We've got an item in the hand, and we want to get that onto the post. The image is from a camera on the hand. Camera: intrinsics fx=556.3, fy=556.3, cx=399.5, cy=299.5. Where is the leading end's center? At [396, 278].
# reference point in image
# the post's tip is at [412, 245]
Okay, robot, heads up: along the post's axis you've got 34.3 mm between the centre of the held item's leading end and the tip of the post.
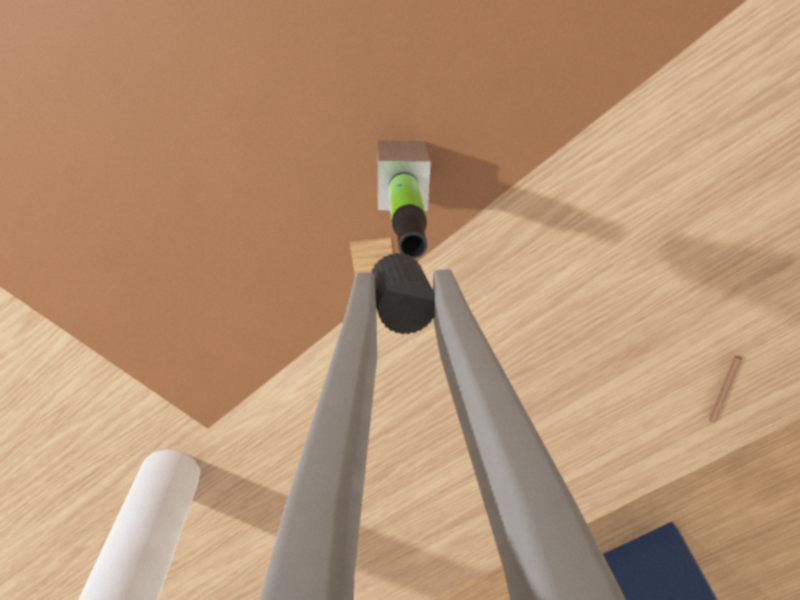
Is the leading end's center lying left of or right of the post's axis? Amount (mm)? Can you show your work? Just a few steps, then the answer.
Leading end at [396, 278], post at [412, 245]
Gap along the axis ≈ 34.3 mm
Pushed straight on, it lands at [393, 235]
Its miss has a component of 18.5 px left
Scale that way ≈ 2.64 px/mm
Offset = 18.5 / 2.64 = 7.0 mm
=> 7.0 mm left

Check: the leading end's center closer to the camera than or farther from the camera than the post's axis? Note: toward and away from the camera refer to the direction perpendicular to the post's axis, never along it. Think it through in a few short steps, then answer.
Leading end at [396, 278], post at [412, 245]
Gap along the axis ≈ 34.3 mm
Pushed straight on, it lands at [393, 235]
Its miss has a component of 12.5 px closer to the camera
Scale that way ≈ 2.42 px/mm
Offset = 12.5 / 2.42 = 5.2 mm
=> Closer

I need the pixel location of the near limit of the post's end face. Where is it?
[411, 232]

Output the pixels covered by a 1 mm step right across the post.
2.6

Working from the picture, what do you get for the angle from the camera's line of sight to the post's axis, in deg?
25

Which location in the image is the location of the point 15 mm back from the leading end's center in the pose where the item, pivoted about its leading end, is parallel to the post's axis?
[398, 301]
